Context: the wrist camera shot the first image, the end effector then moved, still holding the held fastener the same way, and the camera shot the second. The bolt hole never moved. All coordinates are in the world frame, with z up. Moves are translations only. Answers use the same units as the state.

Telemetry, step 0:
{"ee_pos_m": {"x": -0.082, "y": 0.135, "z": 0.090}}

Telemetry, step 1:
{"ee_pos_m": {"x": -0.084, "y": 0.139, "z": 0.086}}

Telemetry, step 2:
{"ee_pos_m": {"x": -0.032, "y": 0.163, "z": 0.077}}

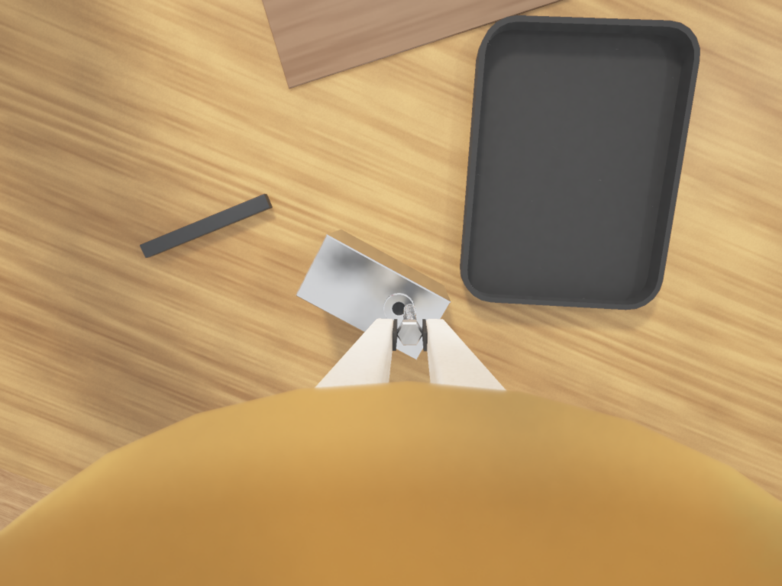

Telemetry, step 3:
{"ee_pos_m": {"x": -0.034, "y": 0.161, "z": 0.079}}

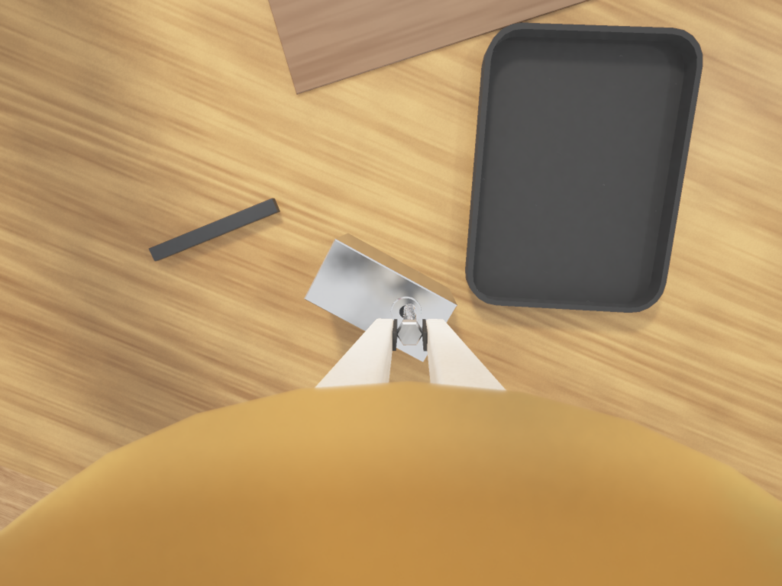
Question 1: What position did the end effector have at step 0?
{"x": -0.082, "y": 0.135, "z": 0.090}
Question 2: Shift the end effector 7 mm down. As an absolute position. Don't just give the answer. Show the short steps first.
Now at {"x": -0.034, "y": 0.161, "z": 0.079}
Move by {"x": 0.000, "y": 0.000, "z": -0.007}
x: -0.034 + 0.000 = -0.034
y: 0.161 + 0.000 = 0.161
z: 0.079 - 0.007 = 0.072
Final answer: {"x": -0.034, "y": 0.161, "z": 0.072}
